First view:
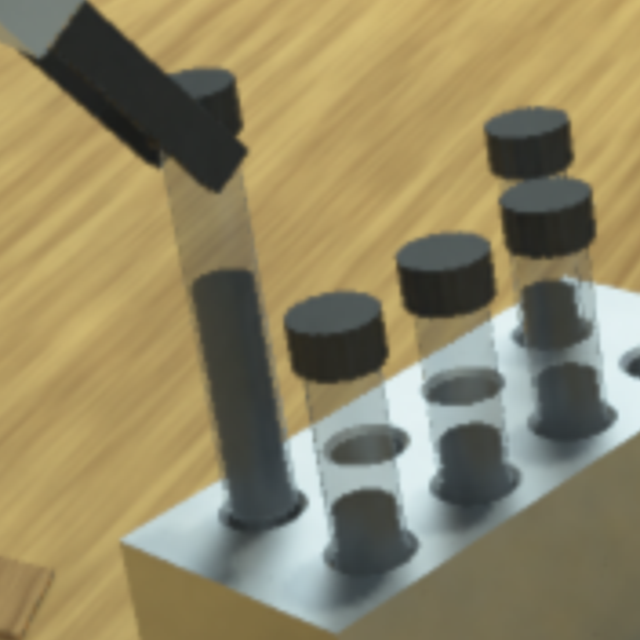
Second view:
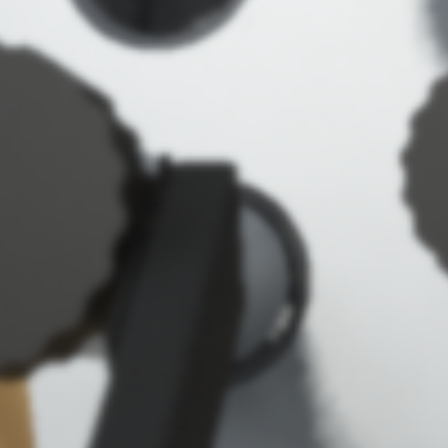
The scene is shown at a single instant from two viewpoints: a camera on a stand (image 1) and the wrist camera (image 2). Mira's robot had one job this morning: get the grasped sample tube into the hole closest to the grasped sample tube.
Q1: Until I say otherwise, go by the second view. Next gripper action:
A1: It's lined up and straight, so push it straight in.
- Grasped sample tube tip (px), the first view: (262, 507)
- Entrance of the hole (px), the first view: (263, 508)
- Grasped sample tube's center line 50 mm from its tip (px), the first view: (218, 259)
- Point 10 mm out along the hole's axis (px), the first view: (254, 460)
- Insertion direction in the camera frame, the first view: [0.18, 0.91, 0.36]
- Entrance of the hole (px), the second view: (206, 282)
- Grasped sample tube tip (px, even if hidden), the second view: (206, 282)
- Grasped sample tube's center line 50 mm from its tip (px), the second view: (85, 245)
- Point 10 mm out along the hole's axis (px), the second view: (187, 277)
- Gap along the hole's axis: 0.0002 m
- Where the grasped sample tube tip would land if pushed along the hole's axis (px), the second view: (206, 282)
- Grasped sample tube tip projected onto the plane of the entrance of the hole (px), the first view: (263, 508)
